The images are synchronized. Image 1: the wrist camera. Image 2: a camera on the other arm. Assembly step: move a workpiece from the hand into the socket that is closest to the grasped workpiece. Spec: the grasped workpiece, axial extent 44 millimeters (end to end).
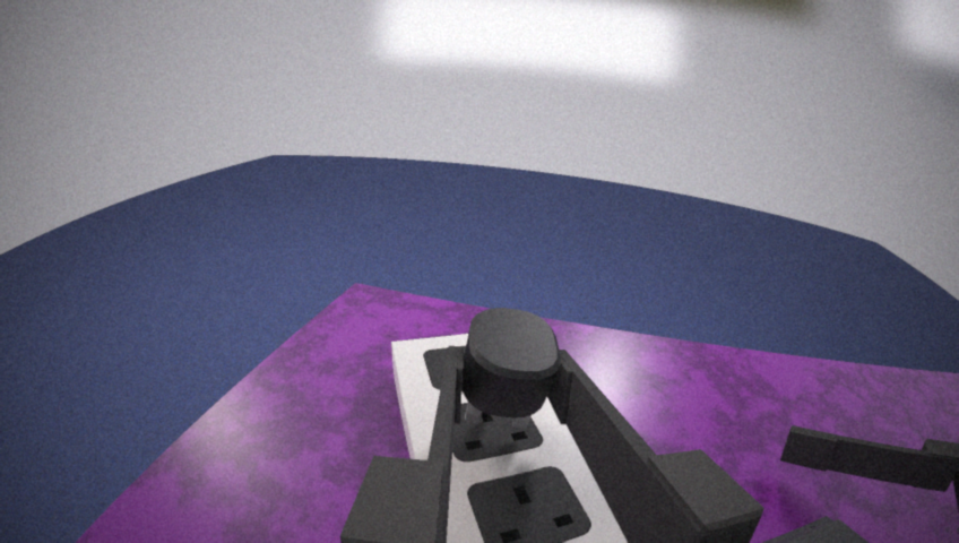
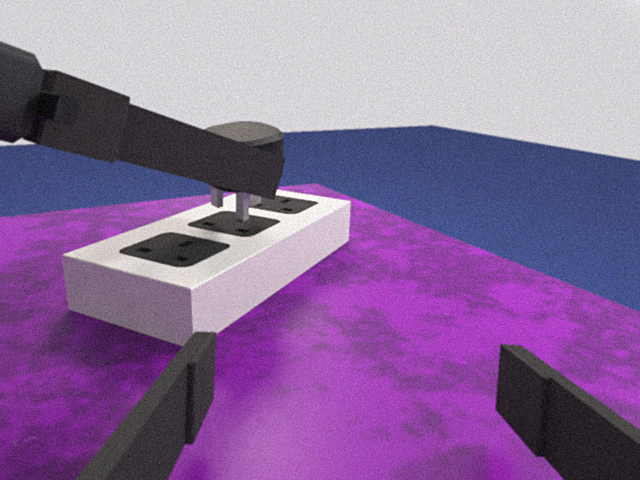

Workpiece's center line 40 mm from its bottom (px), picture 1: [513, 344]
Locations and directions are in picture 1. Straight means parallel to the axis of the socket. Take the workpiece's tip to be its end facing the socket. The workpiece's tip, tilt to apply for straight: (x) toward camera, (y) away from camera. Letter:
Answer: x
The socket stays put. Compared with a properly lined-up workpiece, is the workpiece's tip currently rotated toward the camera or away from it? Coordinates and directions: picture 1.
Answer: The tip is rotated 5° away from the camera.
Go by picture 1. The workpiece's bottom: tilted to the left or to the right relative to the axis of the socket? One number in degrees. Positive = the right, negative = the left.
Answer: -7
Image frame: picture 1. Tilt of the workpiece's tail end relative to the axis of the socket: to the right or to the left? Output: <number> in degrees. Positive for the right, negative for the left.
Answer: 7
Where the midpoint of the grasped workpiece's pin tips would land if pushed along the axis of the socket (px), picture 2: [243, 221]
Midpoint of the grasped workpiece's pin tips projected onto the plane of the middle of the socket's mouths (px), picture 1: [493, 419]
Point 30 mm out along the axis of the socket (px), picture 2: [233, 170]
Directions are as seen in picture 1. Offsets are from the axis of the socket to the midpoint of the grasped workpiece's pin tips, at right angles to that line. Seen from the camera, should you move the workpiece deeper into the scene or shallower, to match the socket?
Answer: Shallower
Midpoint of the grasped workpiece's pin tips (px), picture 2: [243, 207]
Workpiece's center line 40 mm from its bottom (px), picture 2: [242, 138]
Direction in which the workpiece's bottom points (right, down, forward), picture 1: [-0.17, 0.85, 0.49]
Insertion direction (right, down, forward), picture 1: [-0.06, 0.91, 0.42]
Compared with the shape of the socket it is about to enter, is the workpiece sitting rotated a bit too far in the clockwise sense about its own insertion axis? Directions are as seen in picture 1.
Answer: Yes
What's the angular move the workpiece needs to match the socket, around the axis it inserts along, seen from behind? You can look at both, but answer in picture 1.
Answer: 16 degrees counterclockwise
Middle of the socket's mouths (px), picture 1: [490, 426]
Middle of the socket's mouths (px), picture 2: [234, 222]
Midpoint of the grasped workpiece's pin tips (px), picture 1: [494, 407]
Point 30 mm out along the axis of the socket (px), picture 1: [495, 379]
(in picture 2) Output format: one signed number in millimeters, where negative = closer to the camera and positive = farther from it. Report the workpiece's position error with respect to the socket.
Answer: 1.9
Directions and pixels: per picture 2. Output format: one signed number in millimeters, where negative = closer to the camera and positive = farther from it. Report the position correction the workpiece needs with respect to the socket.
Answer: -1.9
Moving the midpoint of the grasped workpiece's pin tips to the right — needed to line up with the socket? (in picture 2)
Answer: No
